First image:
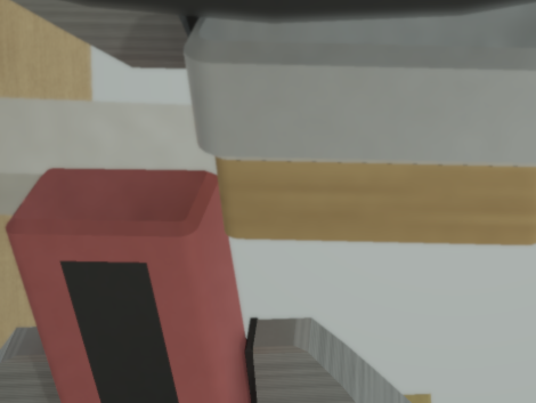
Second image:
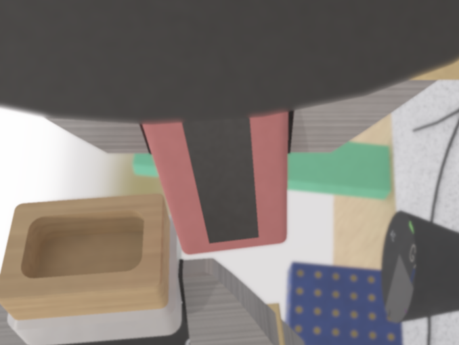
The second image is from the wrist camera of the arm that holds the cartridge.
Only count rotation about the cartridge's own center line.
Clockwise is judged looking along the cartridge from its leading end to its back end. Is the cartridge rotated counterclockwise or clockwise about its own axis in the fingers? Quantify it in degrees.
Clockwise, 6°
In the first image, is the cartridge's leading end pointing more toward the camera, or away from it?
Toward
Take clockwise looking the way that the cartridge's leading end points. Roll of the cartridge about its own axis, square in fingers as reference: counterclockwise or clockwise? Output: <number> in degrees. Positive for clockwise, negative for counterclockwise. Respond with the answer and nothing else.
-6
